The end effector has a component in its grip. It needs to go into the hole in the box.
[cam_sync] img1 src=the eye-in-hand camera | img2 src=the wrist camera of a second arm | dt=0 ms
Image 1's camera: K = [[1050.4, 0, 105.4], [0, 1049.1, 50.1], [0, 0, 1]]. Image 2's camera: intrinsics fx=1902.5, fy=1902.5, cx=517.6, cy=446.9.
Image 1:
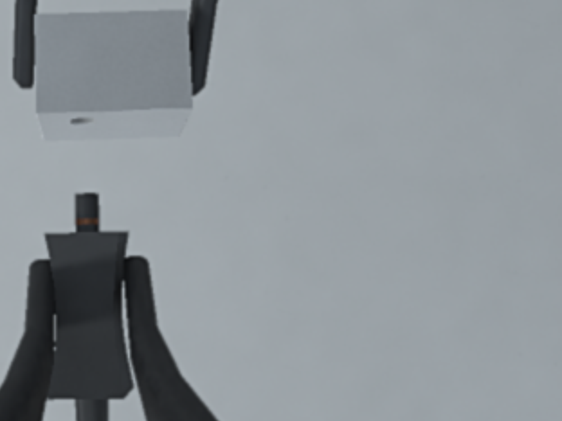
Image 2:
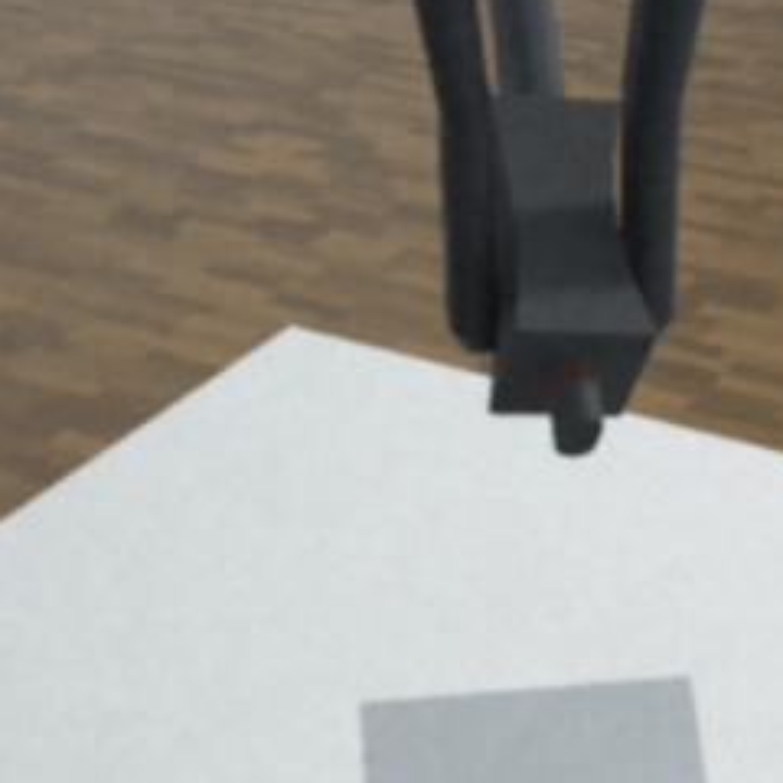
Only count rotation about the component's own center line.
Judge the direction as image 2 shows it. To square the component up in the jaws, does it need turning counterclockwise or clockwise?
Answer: Counterclockwise
